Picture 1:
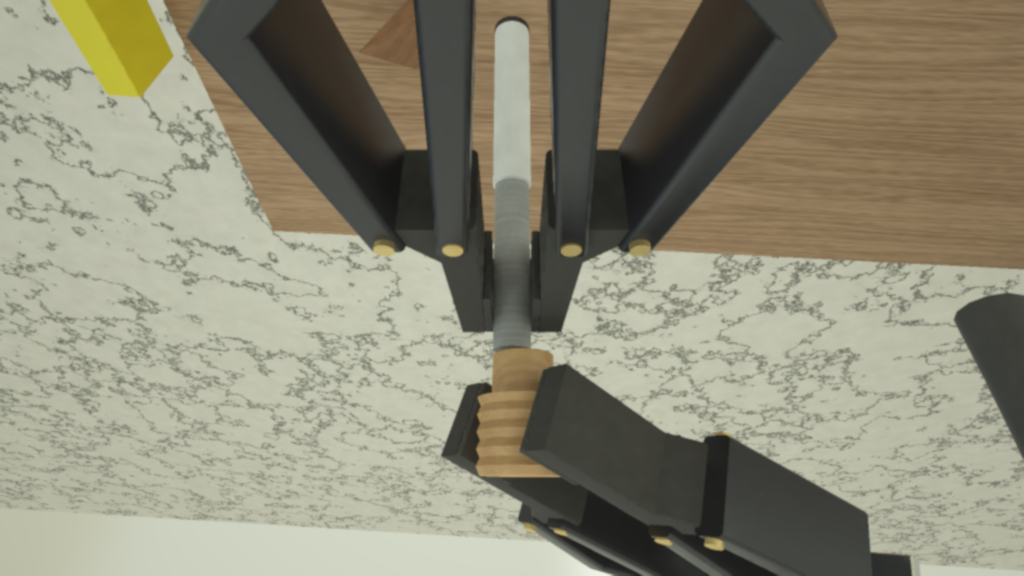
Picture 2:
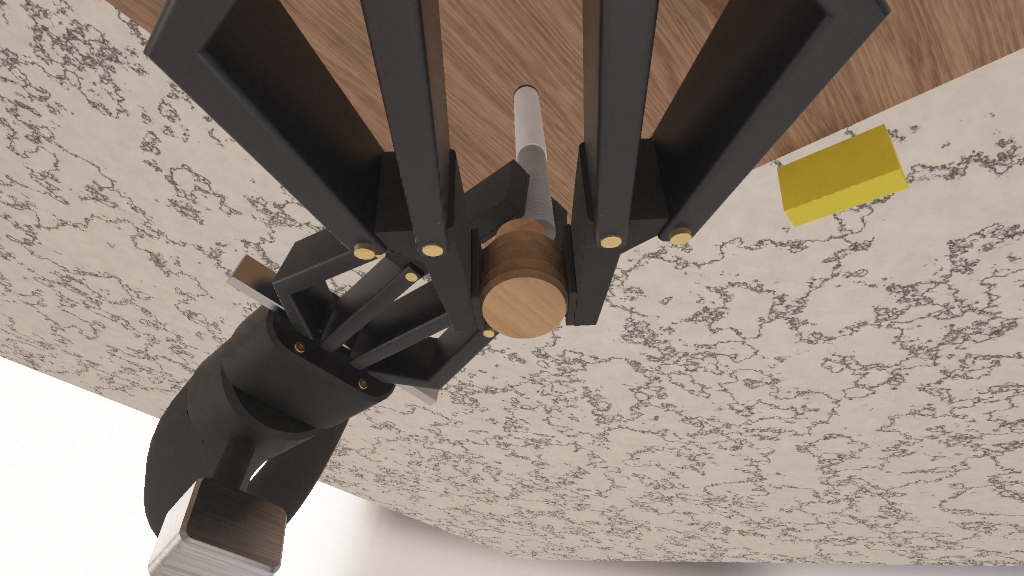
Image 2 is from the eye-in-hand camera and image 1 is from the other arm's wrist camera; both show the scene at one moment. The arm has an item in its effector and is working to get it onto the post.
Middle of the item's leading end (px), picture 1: (523, 355)
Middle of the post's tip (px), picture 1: (511, 350)
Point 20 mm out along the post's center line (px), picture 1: (511, 418)
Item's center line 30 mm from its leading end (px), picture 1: (522, 463)
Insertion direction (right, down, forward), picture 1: [0.00, -0.94, 0.34]
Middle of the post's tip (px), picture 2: (538, 234)
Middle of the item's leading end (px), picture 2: (521, 240)
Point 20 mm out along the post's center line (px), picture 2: (541, 271)
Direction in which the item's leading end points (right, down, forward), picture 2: [-0.01, -0.65, 0.76]
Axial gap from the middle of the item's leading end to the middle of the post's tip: 2.6 mm
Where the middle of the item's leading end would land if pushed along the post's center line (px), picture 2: (521, 236)
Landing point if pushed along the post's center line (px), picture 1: (522, 346)

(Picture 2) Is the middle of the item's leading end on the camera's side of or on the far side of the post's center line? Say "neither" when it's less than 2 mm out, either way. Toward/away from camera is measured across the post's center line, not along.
neither

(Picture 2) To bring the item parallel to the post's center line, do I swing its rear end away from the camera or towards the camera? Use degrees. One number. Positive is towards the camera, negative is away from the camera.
1

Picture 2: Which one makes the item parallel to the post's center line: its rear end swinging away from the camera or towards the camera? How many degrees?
Towards, 1°

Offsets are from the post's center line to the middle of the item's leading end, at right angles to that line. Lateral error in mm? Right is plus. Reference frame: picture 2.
-5.6 mm

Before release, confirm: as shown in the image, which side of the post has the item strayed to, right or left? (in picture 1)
Right

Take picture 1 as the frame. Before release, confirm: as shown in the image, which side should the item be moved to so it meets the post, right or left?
Left

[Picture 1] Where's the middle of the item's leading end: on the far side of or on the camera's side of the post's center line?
Camera's side

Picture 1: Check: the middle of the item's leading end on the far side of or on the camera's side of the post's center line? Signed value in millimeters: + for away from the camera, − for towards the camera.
-4.5
